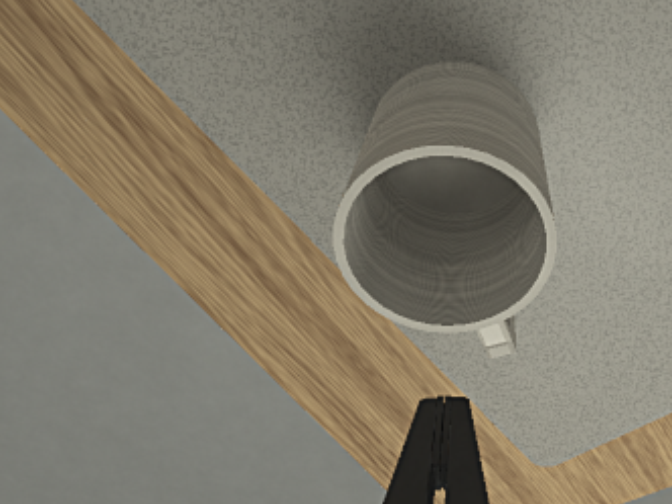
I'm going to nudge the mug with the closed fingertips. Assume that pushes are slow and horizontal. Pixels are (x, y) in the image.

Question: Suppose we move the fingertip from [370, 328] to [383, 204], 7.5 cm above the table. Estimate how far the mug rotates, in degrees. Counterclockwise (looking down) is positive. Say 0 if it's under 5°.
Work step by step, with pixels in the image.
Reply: In the image, it goes mostly up.
The center of mass is at [457, 193]. Projected to the push's height, it's at [453, 245].
The push's line passes left of the center of mass.
Pushing up, left of the center of mass, turns it clockwise.
Answer: -43
